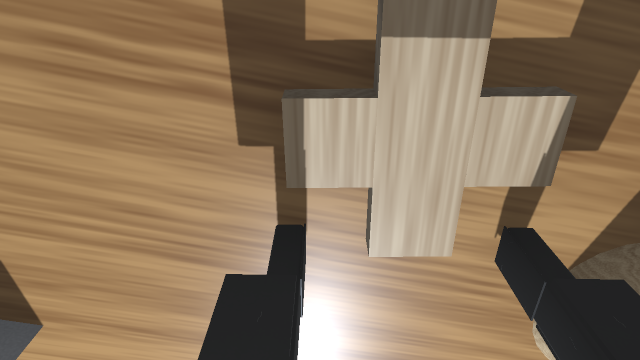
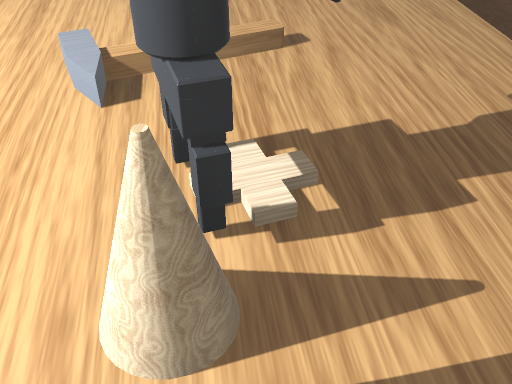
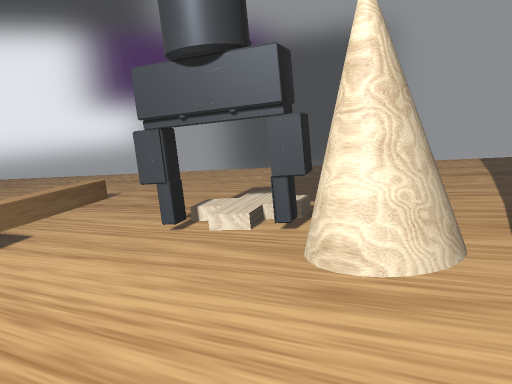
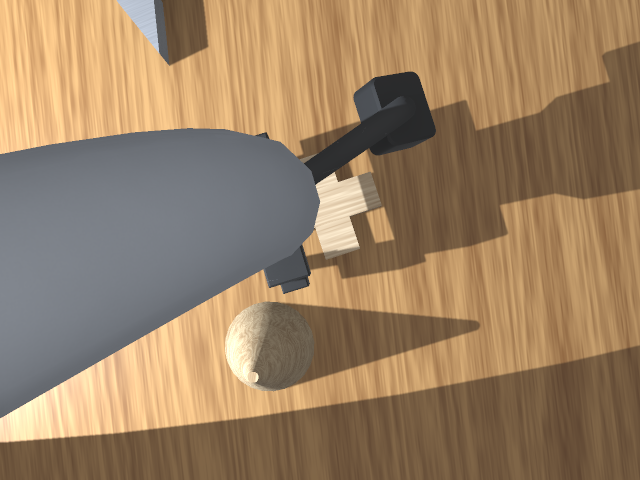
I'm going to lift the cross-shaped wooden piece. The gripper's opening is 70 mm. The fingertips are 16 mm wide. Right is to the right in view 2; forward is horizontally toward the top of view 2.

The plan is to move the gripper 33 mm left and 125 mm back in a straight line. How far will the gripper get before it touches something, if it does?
About 25 mm
